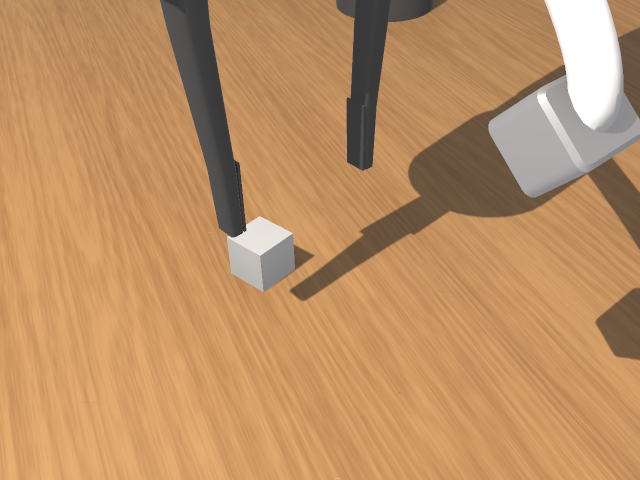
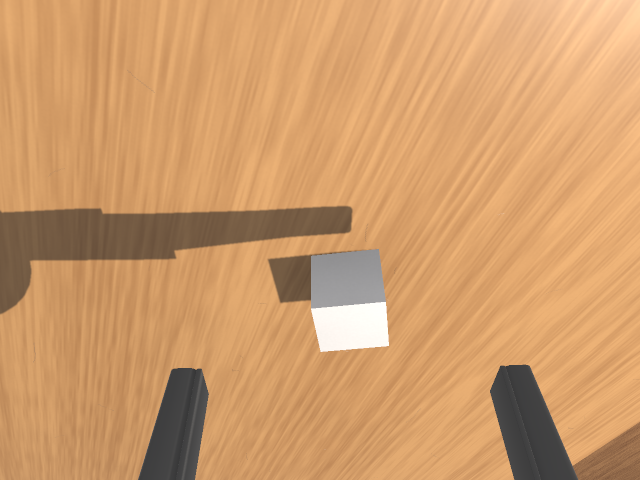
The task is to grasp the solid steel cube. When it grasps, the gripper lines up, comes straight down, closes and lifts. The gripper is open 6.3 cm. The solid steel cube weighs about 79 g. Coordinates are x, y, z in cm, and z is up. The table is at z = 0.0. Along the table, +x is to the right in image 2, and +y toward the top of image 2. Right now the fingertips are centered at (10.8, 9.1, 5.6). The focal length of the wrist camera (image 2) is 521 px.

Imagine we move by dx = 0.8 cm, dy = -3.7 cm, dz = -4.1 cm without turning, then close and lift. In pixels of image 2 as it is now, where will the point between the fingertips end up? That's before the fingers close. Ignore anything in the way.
(363, 329)

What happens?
It's held firmly, and lifts cleanly.
